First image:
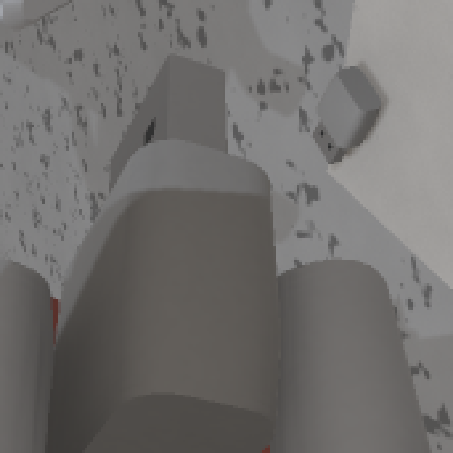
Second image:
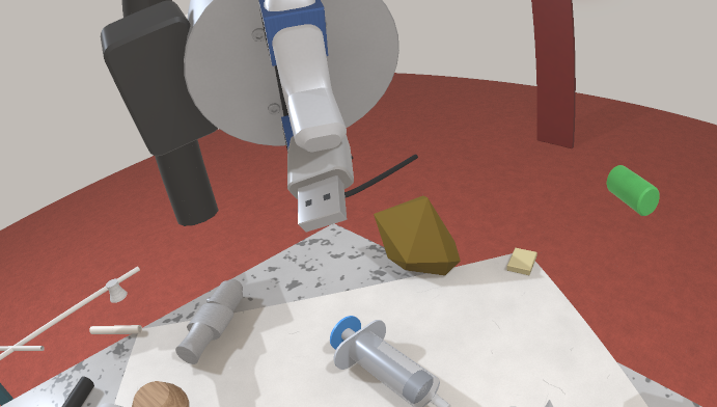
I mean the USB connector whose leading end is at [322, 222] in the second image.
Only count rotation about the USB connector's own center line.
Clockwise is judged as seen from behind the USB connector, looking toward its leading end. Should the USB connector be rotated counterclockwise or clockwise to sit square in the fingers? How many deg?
Counterclockwise, 22.1 degrees
